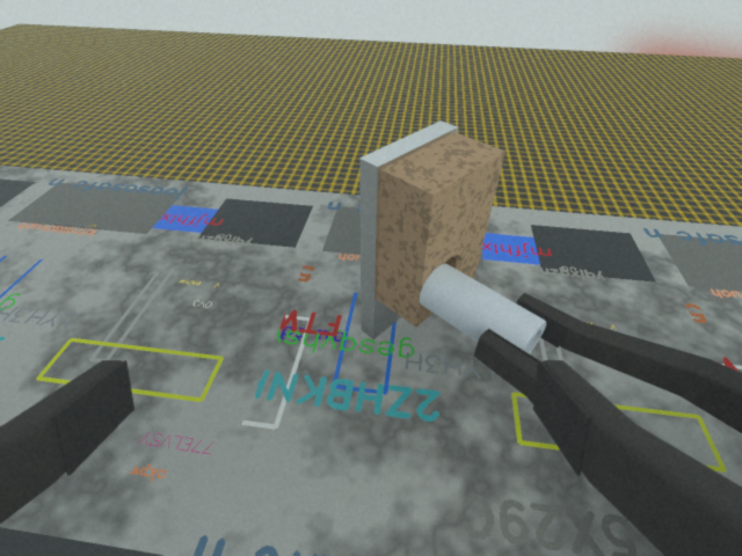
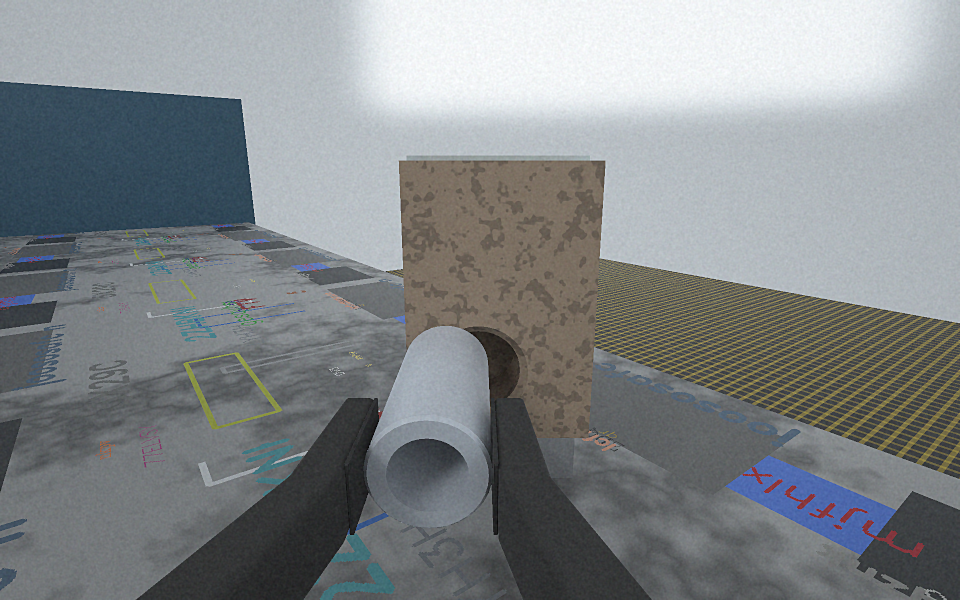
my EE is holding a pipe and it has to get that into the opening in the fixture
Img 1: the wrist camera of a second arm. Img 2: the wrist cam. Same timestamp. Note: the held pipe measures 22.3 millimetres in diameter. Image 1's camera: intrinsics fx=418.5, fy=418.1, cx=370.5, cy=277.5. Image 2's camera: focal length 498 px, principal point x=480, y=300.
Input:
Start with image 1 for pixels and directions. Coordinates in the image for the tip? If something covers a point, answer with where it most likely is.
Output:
x=435, y=285
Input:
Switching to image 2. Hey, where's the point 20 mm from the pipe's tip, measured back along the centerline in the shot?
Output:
x=440, y=399
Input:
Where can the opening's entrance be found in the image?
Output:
x=478, y=373
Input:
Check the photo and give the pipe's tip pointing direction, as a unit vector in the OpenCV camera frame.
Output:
[0.00, -0.26, 0.97]
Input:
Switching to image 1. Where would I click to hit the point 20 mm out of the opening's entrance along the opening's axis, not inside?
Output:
x=480, y=300
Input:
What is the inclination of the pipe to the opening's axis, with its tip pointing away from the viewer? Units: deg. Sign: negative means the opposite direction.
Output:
0
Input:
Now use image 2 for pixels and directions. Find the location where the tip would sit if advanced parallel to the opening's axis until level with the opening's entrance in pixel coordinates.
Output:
x=446, y=365
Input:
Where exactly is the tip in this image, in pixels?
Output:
x=446, y=365
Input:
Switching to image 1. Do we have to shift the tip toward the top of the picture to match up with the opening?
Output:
Yes
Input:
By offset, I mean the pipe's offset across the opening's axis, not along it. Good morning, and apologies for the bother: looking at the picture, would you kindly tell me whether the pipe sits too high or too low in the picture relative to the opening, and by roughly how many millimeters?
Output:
Too low, by 4.7 mm
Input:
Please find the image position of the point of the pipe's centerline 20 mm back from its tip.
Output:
x=471, y=307
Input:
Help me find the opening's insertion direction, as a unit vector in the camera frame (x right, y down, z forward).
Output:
[-0.71, -0.48, 0.51]
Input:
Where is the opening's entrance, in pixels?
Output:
x=445, y=279
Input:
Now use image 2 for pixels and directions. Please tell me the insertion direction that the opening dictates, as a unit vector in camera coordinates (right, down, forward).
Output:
[0.00, -0.26, 0.97]
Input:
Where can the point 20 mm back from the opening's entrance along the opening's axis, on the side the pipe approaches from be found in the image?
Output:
x=478, y=408
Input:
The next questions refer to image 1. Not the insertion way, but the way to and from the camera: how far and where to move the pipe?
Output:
7.5 mm farther from the camera
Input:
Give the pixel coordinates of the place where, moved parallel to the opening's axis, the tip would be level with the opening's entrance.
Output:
x=434, y=284
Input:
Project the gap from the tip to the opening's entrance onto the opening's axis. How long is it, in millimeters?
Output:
0.1 mm
